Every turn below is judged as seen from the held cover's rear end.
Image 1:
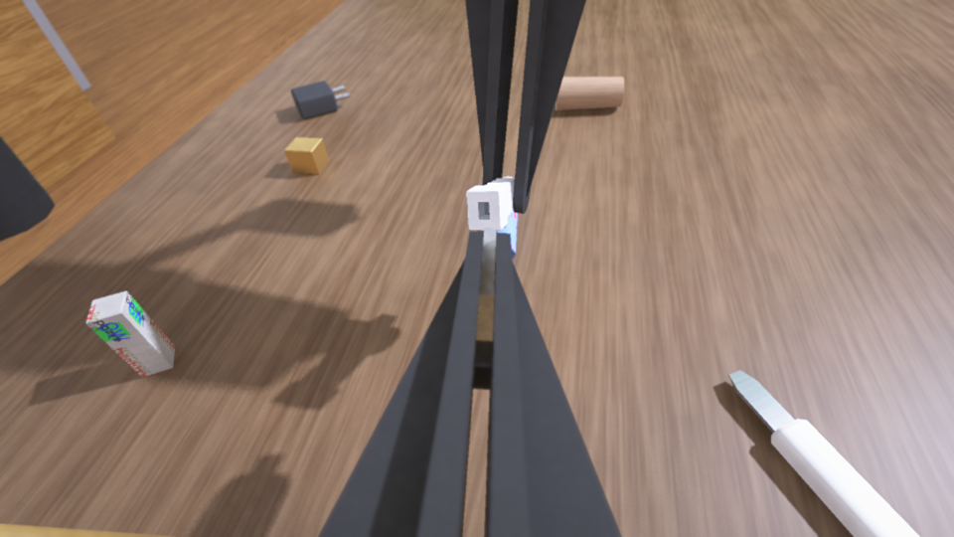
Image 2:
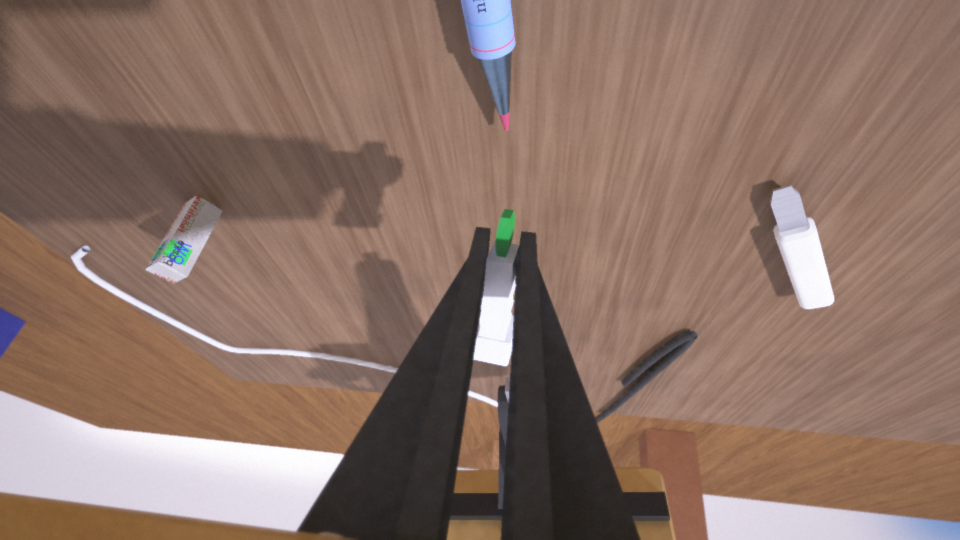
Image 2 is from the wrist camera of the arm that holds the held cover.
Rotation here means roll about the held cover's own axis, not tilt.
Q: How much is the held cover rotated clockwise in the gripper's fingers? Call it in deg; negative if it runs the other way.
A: 8
